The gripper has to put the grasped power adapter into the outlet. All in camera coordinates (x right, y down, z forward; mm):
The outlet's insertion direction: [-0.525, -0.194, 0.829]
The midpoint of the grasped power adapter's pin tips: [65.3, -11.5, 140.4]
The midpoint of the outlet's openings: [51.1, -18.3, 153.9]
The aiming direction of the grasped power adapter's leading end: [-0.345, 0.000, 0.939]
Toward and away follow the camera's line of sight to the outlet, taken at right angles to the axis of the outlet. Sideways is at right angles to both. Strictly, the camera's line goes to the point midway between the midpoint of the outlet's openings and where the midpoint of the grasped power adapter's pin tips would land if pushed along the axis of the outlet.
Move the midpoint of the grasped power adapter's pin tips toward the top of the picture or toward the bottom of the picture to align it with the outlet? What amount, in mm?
up, 3 mm
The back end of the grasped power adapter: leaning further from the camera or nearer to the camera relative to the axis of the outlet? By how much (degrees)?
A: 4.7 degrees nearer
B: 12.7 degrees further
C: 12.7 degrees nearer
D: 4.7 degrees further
C
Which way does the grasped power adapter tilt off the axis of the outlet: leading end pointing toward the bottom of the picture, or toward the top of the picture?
down
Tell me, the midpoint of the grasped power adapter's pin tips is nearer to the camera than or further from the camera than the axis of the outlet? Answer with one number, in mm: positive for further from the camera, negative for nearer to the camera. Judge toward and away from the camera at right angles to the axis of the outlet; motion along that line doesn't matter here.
5
